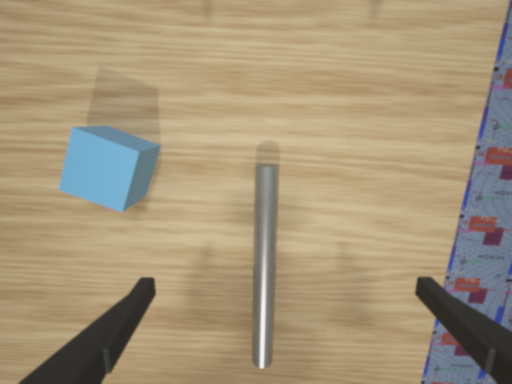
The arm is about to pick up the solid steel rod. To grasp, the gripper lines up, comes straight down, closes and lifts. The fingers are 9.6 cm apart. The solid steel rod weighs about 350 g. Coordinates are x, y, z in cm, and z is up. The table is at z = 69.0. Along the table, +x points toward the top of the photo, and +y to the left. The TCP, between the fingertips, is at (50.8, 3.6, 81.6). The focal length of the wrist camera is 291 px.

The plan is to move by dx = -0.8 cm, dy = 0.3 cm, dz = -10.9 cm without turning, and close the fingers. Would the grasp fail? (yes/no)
yes

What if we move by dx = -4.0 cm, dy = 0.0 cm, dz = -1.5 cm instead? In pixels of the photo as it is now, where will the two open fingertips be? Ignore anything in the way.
(174, 345) and (386, 345)

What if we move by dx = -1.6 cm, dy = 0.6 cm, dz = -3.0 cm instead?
(166, 279) and (364, 278)
